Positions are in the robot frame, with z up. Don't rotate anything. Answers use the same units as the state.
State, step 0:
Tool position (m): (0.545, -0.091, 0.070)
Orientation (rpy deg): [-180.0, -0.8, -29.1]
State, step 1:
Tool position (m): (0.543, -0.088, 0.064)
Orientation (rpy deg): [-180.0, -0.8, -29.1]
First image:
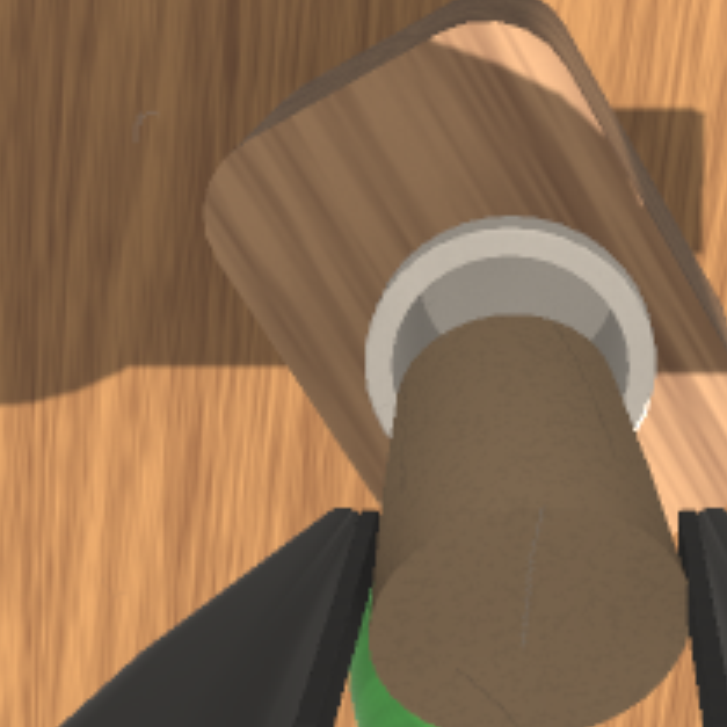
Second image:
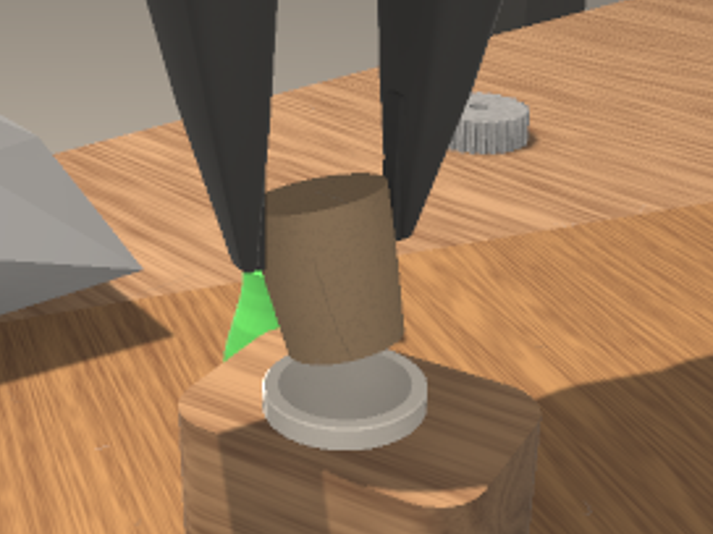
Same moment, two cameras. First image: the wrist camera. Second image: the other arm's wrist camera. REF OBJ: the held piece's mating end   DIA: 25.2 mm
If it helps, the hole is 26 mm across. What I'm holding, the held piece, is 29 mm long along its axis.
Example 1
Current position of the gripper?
(0.543, -0.088, 0.064)
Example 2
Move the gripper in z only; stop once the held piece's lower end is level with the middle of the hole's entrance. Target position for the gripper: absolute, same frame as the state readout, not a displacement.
(0.543, -0.088, 0.055)
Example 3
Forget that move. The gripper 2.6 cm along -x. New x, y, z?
(0.517, -0.088, 0.064)
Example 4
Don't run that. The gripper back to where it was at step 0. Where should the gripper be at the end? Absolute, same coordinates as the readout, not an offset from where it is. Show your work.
Now at (0.543, -0.088, 0.064)
Move by (0.002, -0.003, 0.006)
x: 0.543 + 0.002 = 0.545
y: -0.088 - 0.003 = -0.091
z: 0.064 + 0.006 = 0.070
Answer: (0.545, -0.091, 0.070)
